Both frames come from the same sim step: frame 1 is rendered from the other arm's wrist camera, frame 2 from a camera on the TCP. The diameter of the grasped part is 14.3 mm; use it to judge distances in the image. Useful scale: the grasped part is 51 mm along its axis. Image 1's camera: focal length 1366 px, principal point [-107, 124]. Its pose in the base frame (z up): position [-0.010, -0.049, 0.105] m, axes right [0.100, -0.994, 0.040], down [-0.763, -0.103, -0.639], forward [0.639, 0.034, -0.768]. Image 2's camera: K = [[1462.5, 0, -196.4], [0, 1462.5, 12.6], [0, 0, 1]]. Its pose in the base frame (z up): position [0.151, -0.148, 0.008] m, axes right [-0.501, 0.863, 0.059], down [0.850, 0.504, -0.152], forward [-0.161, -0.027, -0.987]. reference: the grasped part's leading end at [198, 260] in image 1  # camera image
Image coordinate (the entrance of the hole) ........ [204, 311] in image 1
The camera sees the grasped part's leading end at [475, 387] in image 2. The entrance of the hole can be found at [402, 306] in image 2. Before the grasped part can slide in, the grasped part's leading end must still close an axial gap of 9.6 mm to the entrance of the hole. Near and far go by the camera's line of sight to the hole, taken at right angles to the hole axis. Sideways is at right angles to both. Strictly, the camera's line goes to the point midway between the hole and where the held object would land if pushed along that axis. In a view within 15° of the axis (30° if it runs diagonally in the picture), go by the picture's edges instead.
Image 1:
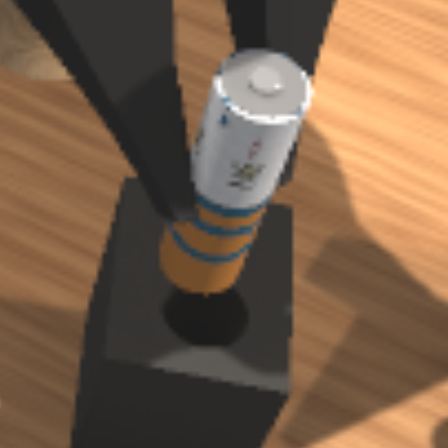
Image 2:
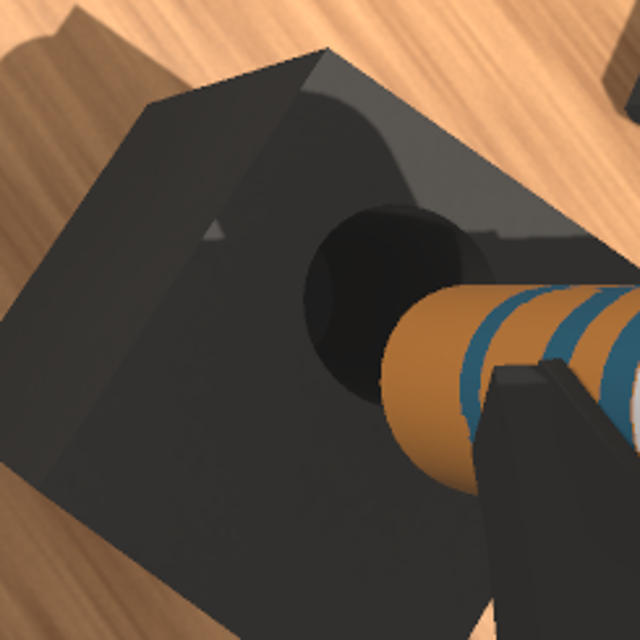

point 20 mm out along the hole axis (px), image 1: [230, 248]
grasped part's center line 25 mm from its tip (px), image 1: [228, 179]
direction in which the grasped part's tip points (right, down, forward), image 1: [-0.02, 0.61, 0.80]
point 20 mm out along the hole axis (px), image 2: [547, 320]
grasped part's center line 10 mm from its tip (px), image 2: [560, 398]
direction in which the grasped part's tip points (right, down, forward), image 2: [-0.10, 0.18, 0.98]
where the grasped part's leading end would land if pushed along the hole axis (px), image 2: [411, 375]
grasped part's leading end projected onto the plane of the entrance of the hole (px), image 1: [187, 289]
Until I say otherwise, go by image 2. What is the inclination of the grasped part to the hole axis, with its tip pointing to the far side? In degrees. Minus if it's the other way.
-2
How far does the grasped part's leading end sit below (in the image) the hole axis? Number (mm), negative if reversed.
+5
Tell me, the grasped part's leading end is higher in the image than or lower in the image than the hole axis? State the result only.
lower
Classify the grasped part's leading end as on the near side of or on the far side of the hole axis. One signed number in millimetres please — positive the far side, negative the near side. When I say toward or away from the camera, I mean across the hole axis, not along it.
+1
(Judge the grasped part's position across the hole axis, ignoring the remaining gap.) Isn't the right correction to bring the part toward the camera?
Yes
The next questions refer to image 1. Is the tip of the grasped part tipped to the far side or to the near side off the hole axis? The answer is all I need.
far side
